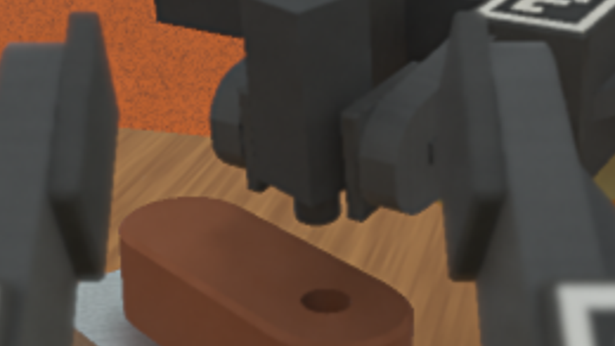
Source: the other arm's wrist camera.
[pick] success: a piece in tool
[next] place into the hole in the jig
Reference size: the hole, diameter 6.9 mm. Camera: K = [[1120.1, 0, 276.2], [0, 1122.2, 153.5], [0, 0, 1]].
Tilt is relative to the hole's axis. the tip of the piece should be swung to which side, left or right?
left

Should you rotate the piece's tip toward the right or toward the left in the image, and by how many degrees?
Toward the left, 4°

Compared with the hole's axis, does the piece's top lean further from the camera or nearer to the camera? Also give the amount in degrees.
6° nearer

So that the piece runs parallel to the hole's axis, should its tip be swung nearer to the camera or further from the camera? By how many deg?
6° nearer

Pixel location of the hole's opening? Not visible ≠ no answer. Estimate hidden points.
[326, 300]

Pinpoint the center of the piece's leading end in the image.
[317, 214]

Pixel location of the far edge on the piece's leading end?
[318, 202]

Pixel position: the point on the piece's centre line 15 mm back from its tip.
[311, 110]

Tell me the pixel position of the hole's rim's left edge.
[300, 300]

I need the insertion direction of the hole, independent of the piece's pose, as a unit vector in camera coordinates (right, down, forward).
[0.00, 0.93, 0.36]

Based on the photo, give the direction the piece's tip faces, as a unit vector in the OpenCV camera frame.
[0.07, 0.89, 0.46]

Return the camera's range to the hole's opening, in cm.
15.2 cm

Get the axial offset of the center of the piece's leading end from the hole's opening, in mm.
12.9

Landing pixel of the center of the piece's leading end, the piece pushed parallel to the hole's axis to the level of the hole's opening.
[316, 302]

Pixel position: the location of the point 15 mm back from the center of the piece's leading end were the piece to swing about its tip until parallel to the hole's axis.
[319, 105]

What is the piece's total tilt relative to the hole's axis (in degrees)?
7
